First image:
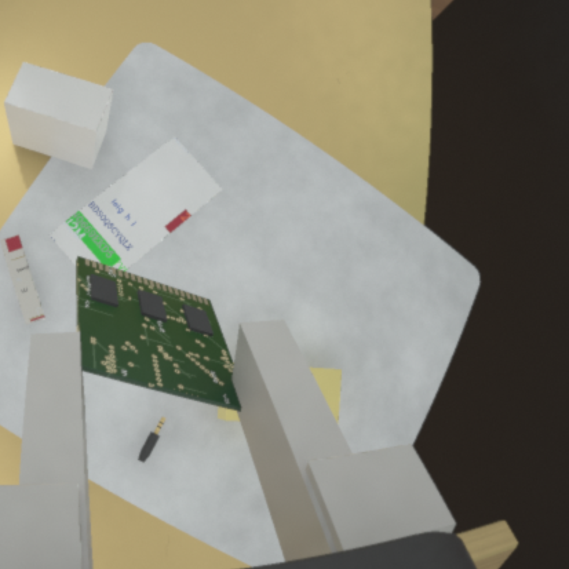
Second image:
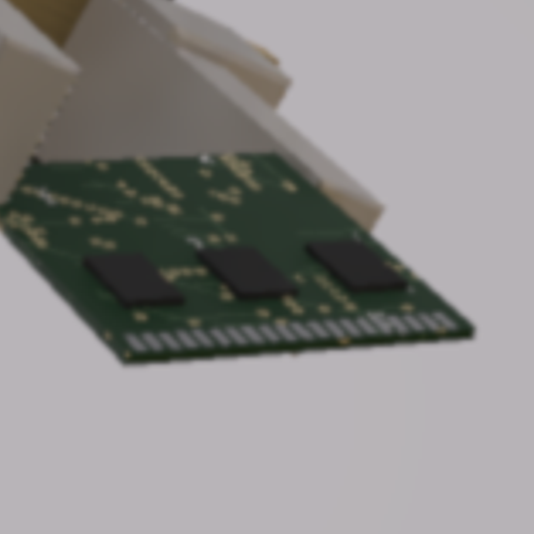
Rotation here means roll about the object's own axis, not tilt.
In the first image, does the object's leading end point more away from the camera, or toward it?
away
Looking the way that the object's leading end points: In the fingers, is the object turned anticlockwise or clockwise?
clockwise
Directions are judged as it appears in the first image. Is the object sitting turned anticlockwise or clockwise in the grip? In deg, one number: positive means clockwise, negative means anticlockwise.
24
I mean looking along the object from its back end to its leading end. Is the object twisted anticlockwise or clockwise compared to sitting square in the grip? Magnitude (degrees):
clockwise, 24°
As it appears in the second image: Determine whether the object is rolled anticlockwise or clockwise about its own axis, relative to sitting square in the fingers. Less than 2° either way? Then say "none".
anticlockwise
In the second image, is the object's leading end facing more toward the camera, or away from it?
toward
